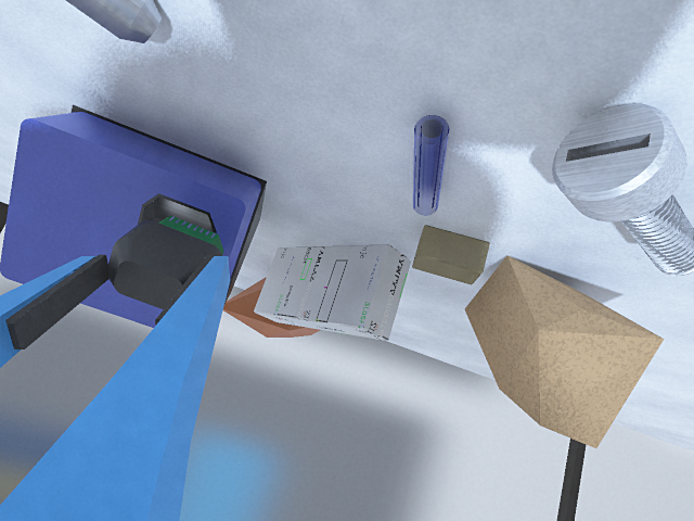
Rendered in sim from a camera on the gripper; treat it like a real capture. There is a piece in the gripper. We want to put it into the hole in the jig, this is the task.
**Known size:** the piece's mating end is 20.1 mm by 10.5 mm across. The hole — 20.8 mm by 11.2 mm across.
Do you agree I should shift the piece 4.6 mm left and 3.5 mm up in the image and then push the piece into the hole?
Yes. It's already straight, so go ahead.
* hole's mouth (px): (178, 222)
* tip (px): (189, 240)
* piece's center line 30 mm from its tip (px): (149, 285)
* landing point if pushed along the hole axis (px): (195, 234)
